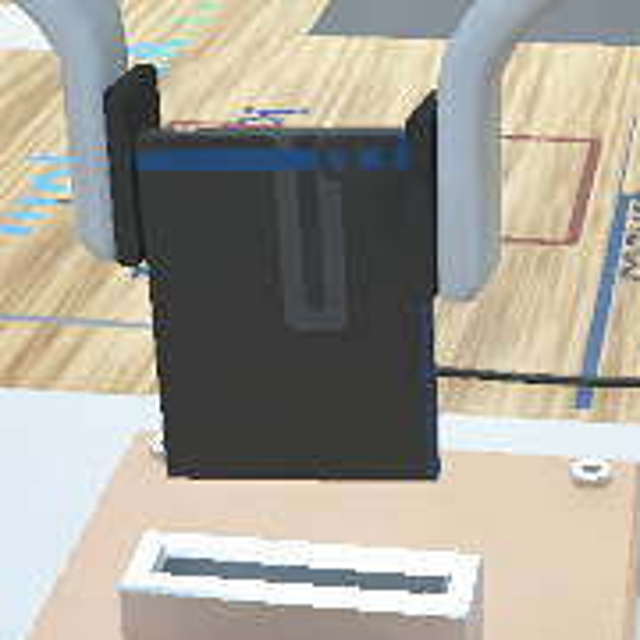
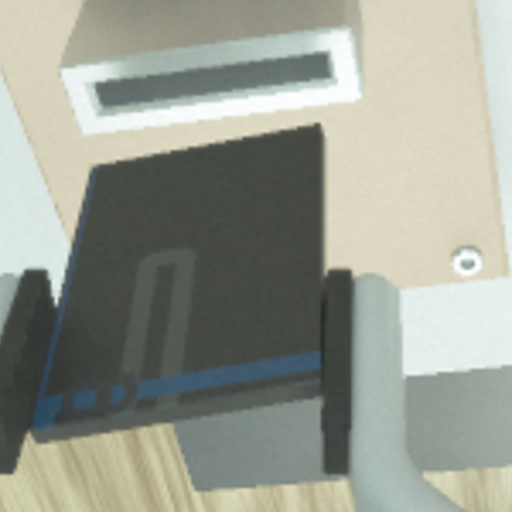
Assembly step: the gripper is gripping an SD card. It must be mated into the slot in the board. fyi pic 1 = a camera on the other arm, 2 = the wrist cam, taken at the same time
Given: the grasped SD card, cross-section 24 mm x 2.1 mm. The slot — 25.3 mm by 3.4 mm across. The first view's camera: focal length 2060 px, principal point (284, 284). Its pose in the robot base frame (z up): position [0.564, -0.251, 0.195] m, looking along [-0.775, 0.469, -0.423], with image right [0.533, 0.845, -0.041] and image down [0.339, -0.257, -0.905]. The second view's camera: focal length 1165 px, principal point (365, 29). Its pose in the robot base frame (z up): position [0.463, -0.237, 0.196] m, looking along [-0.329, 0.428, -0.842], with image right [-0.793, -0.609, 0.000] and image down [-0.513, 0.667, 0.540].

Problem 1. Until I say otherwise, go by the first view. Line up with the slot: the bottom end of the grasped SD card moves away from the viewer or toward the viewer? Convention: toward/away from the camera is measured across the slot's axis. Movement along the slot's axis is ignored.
Toward
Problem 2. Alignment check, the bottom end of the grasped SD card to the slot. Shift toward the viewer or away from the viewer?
Toward
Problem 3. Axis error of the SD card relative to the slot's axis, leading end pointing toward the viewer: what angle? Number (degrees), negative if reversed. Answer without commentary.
+2
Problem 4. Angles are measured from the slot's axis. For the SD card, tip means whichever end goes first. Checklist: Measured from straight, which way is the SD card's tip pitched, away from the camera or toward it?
The tip is pitched 2° toward the camera.
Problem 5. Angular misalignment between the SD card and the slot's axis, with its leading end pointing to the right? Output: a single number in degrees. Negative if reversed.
+1
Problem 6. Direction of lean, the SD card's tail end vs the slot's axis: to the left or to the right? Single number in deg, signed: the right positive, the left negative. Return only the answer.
-1
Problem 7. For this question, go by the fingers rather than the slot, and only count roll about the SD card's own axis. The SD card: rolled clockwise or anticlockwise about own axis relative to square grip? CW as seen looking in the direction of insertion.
Anticlockwise
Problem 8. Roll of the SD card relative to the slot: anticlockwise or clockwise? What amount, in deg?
3 degrees anticlockwise
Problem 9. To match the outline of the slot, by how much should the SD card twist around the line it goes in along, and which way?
Clockwise, 3°.
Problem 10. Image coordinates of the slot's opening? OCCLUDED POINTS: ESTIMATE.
(300, 569)
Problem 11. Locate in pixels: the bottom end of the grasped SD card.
(303, 476)
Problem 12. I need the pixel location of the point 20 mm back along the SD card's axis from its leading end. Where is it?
(289, 266)
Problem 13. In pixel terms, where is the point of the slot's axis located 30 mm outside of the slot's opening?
(287, 261)
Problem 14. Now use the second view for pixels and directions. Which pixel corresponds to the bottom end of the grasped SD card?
(207, 151)
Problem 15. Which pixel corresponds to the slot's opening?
(211, 84)
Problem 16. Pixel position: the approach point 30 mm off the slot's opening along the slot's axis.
(171, 290)
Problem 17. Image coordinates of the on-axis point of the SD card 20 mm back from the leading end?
(189, 299)
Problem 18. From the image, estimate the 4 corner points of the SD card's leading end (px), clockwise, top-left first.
(91, 164), (320, 121), (325, 137), (98, 179)
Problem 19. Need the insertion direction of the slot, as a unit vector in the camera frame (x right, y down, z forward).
[0.00, -0.54, 0.84]
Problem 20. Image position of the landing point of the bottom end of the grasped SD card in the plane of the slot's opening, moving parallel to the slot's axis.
(216, 103)
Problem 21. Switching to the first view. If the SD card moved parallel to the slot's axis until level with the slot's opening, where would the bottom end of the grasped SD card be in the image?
(306, 554)
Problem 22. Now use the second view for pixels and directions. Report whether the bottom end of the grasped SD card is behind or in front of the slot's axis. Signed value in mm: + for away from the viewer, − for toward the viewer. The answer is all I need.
+2.4
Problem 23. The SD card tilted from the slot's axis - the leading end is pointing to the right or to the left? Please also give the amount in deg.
2 degrees left
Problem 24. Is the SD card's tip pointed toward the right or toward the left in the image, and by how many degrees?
Toward the left, 2°
